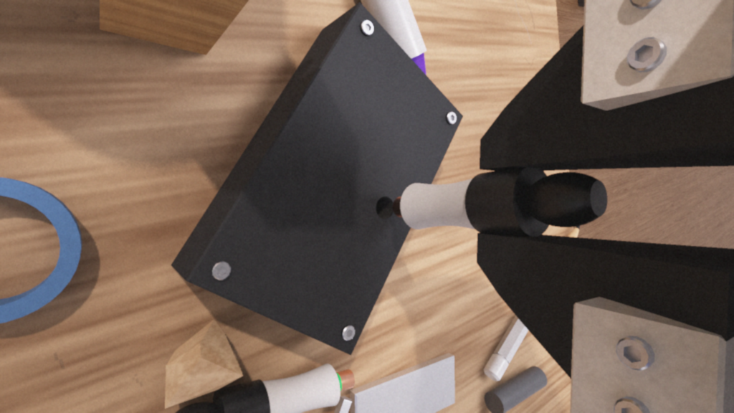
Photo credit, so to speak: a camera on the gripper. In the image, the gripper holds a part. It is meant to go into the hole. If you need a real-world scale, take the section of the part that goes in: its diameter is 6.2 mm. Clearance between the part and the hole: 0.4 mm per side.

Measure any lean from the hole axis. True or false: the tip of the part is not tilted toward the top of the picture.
True
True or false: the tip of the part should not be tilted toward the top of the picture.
False
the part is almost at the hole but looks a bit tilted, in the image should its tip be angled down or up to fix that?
its tip should be angled up.
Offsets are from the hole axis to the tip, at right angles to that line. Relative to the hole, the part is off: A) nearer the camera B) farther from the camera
B
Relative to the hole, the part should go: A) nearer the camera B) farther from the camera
A
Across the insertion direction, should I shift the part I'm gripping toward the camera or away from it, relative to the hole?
I should shift it toward the camera.
